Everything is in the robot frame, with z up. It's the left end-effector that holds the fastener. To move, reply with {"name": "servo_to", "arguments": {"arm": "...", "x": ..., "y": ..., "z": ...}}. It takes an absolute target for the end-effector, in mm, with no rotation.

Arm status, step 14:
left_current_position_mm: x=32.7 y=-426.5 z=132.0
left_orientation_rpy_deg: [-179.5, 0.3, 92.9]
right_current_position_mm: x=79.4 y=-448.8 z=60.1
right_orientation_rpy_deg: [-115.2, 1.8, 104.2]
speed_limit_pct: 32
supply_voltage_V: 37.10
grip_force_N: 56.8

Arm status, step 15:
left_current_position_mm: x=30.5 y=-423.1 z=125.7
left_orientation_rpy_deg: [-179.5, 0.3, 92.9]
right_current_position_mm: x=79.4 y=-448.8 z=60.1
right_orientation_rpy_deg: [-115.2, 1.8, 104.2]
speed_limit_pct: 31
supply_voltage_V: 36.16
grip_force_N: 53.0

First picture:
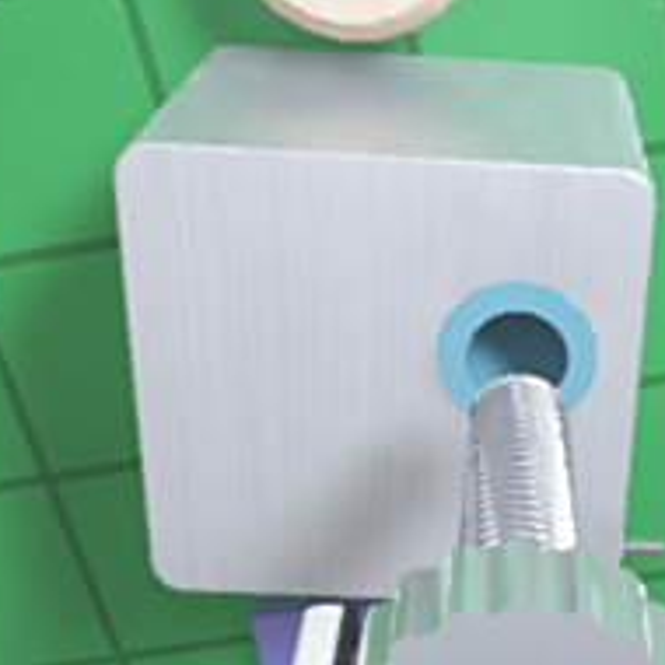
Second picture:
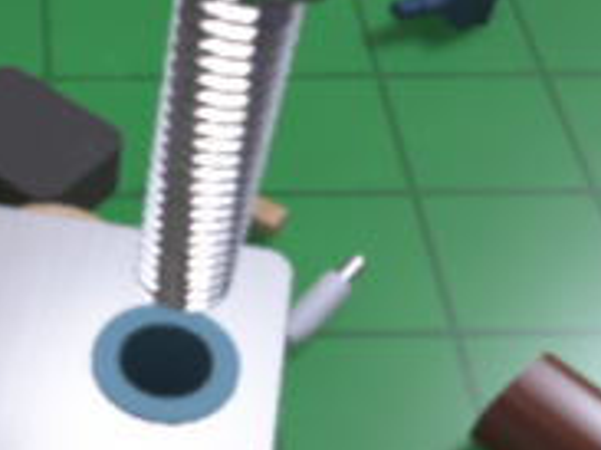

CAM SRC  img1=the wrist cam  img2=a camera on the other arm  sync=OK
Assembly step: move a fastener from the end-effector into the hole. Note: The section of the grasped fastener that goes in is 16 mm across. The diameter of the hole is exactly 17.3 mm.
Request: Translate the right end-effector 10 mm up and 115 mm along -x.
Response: {"name": "servo_to", "arguments": {"arm": "right", "x": -35.6, "y": -448.8, "z": 70.1}}
